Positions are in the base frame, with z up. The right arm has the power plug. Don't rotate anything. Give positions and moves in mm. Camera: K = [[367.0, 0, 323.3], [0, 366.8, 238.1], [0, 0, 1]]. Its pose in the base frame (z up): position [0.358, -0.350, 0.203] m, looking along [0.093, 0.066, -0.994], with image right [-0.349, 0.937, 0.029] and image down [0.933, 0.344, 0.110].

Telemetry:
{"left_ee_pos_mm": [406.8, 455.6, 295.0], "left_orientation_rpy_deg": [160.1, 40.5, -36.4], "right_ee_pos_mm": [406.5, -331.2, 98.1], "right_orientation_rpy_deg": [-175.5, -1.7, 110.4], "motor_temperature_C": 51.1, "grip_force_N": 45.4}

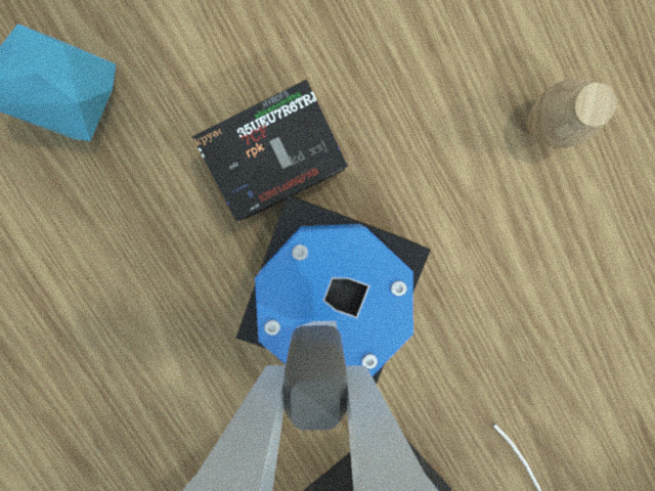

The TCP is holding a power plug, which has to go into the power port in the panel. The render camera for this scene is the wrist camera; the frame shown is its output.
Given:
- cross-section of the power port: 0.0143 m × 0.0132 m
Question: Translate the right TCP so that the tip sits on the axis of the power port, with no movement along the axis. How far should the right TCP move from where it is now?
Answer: [-15.6, 6.4, 0.0]

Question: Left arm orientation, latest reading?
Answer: [160.1, 40.5, -36.4]
